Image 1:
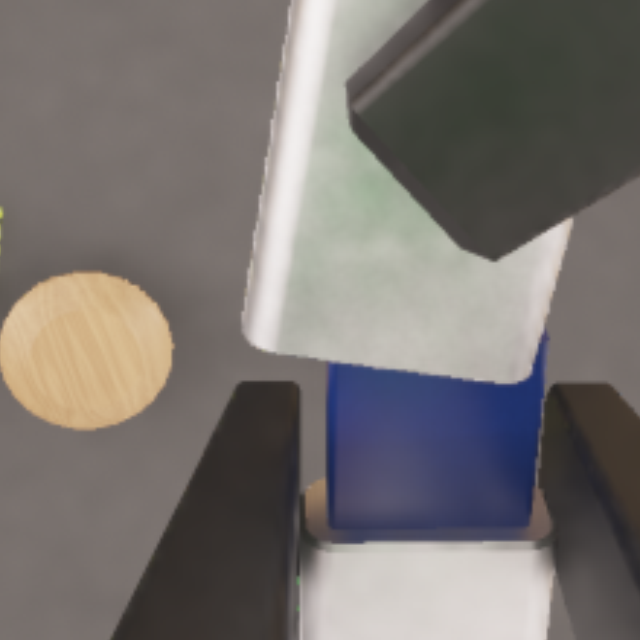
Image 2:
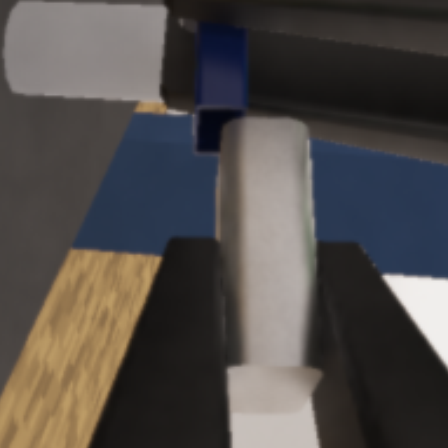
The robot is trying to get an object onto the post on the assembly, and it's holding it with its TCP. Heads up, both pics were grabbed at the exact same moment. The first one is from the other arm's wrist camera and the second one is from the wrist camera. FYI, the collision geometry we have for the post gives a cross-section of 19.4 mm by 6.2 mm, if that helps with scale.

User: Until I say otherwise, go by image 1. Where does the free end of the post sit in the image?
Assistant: [435, 325]
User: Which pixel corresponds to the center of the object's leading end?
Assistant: [384, 337]
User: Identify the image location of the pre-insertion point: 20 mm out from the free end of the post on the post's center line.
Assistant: [446, 111]
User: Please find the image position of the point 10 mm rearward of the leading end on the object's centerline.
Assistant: [407, 229]
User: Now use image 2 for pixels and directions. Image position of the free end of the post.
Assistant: [218, 132]
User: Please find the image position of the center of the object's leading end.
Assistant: [259, 160]
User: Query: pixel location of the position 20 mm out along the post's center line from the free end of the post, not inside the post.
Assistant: [216, 287]
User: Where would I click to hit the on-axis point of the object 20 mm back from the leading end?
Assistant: [262, 306]
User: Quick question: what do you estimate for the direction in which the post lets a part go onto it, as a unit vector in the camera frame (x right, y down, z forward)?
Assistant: [0.03, -0.92, 0.38]
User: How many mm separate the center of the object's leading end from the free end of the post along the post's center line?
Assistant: 2 mm
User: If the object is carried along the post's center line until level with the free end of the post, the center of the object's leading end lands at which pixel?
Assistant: [259, 146]
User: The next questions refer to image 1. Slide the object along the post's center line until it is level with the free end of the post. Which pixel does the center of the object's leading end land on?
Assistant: [383, 358]
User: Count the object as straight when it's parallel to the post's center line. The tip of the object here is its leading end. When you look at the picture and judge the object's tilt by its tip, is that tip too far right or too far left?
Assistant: The tip is too far left.
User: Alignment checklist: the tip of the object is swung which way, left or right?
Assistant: left
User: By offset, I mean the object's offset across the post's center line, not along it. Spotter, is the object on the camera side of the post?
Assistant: Yes
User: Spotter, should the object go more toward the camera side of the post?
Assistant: No
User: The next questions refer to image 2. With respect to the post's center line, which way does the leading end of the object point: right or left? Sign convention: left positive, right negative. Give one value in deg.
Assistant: 1
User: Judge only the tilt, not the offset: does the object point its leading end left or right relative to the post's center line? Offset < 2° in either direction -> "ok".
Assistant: ok
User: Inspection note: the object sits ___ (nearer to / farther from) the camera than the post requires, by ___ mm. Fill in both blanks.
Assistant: Farther from, 5 mm
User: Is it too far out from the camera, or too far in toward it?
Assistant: Too far out from the camera, 5 mm.
